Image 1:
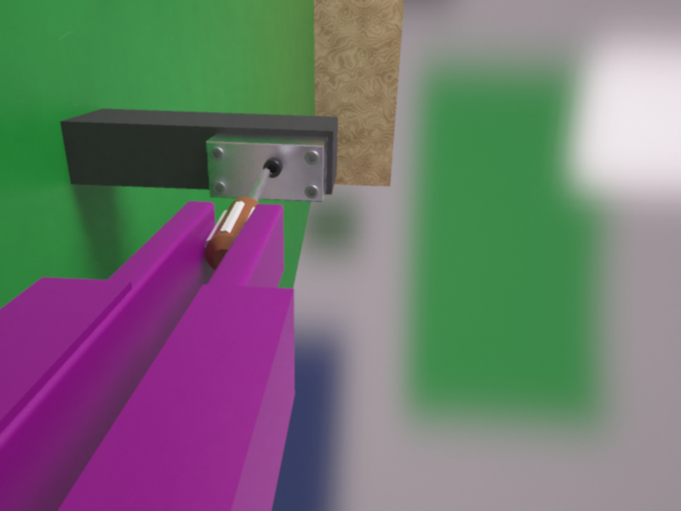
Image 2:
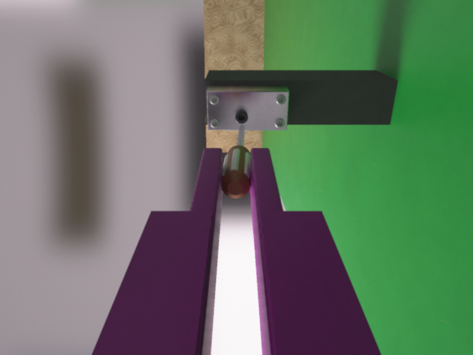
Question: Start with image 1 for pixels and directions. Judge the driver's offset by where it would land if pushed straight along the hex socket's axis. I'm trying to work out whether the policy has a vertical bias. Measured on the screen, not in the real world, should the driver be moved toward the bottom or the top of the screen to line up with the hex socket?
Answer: Bottom
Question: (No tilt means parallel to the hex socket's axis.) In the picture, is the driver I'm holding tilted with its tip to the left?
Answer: Yes
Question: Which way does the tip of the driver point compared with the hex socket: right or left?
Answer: Left
